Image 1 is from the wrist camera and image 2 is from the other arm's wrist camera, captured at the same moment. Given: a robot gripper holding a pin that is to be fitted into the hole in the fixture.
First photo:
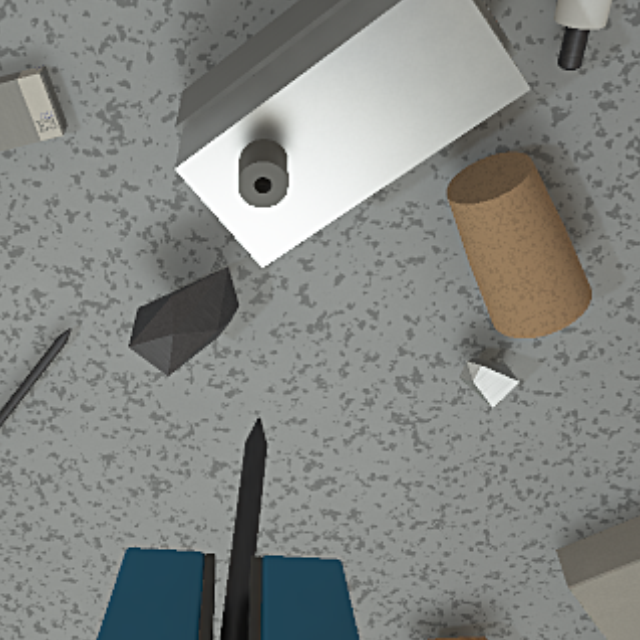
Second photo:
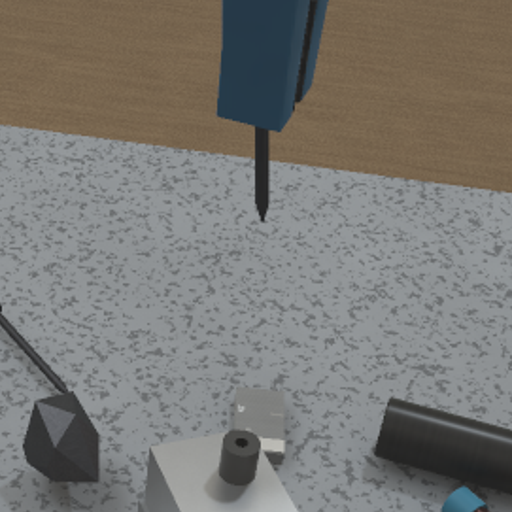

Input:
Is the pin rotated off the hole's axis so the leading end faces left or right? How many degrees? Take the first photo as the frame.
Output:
Right, 4°
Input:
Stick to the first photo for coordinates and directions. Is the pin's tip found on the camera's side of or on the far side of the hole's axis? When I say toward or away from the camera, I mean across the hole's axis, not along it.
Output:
Far side
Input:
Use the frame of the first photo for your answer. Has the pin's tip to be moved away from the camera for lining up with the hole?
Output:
No
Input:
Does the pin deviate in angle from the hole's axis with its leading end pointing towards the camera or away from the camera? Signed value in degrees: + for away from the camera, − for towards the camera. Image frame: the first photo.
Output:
-9
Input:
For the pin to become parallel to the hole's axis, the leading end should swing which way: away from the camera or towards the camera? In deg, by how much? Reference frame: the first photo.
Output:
Away, 9°
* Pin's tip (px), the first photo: (259, 418)
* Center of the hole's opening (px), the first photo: (263, 185)
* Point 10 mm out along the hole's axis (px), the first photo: (262, 208)
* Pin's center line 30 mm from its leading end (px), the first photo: (237, 601)
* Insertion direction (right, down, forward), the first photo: [0.06, -0.55, 0.84]
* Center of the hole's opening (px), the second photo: (241, 442)
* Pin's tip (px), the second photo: (262, 222)
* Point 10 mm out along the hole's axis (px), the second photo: (246, 415)
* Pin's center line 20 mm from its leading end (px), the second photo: (261, 141)
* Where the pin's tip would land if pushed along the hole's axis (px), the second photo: (229, 439)
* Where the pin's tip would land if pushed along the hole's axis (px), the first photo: (263, 200)
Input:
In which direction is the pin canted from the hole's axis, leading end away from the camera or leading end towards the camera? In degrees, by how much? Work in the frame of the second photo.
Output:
Towards, 6°
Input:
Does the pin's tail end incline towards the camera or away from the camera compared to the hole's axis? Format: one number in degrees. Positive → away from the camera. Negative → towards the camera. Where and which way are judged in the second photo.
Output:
6
